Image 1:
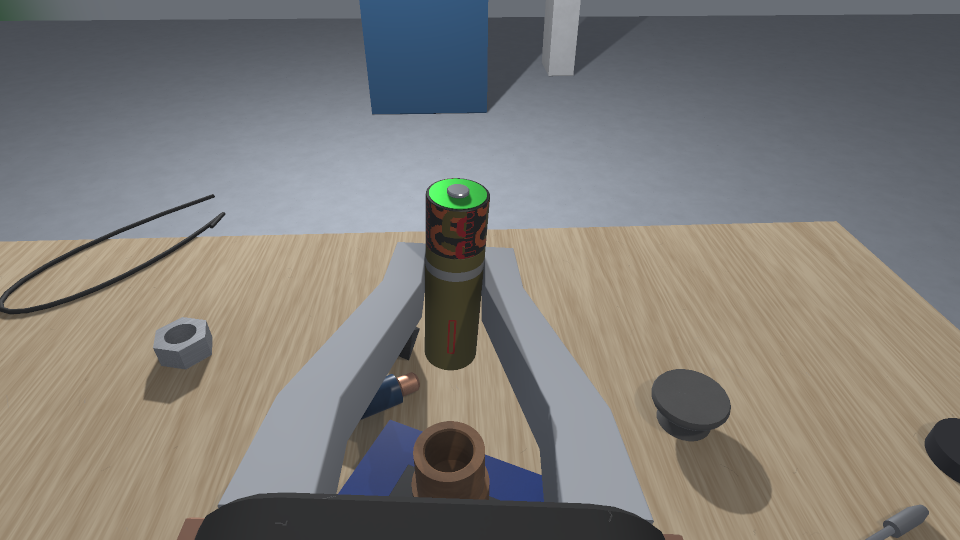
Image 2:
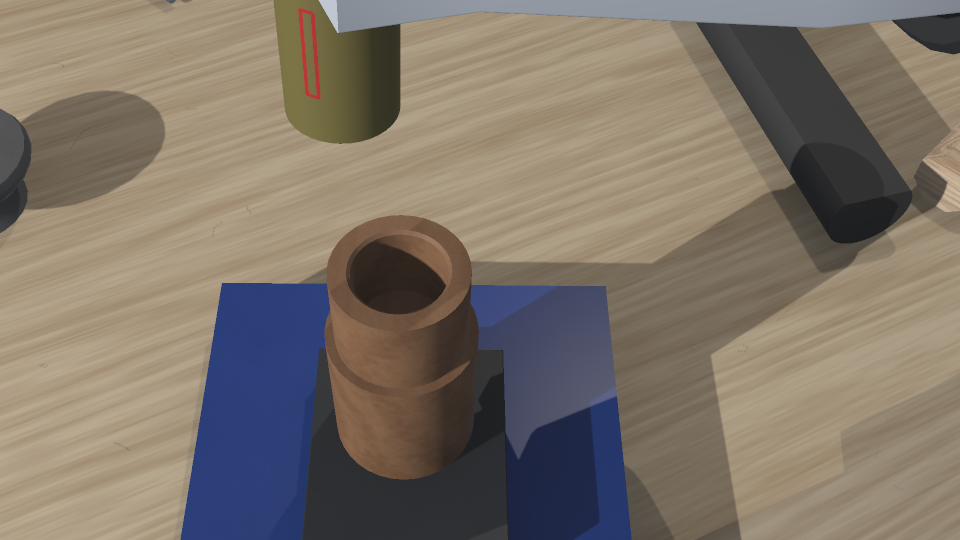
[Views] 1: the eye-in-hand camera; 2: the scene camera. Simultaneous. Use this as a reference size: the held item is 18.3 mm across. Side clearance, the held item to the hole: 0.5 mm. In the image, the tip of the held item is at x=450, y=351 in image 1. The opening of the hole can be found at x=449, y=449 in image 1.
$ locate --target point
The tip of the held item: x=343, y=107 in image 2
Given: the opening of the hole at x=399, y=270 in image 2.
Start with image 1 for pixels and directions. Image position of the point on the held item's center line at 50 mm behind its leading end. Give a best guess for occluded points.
x=456, y=236
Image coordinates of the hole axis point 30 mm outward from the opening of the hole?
x=446, y=398
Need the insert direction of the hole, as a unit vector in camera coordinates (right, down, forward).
[0.00, 0.81, 0.58]
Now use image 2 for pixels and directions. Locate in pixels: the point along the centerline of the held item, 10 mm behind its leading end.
x=340, y=56
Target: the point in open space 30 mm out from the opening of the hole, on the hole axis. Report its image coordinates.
x=394, y=165
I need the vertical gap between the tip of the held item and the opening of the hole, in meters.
0.046 m
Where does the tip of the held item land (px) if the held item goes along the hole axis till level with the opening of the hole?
x=359, y=277
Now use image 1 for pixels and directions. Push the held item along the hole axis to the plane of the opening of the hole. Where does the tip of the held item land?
x=453, y=433
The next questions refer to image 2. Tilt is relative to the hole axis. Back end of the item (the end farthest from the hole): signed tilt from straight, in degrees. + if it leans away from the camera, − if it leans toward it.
4°
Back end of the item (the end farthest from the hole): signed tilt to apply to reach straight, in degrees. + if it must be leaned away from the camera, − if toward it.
-4°
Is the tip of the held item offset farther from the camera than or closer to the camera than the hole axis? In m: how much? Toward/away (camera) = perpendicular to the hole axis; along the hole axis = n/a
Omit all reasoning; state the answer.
closer, 0.001 m
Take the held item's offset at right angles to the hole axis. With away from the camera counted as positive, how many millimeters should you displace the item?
1 mm
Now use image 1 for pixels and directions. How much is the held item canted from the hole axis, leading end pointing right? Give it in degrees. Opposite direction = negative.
-3
